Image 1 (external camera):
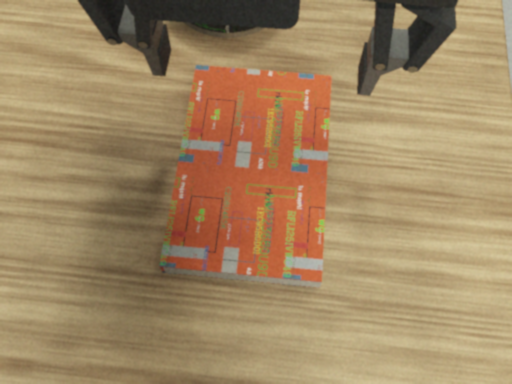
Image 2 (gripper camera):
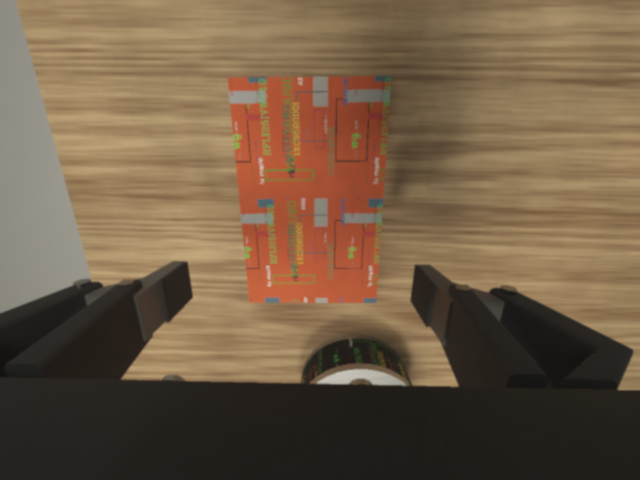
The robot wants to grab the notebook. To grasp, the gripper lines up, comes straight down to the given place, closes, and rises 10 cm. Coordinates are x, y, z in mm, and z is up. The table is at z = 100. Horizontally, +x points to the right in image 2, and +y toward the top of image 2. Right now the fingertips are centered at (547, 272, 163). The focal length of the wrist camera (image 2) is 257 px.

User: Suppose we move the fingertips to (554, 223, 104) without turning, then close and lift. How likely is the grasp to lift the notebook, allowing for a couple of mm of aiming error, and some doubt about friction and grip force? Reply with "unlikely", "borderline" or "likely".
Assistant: unlikely

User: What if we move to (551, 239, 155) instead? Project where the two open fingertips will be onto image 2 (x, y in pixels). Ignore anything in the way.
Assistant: (216, 330) and (408, 334)

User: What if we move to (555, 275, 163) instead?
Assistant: (207, 274) and (430, 278)
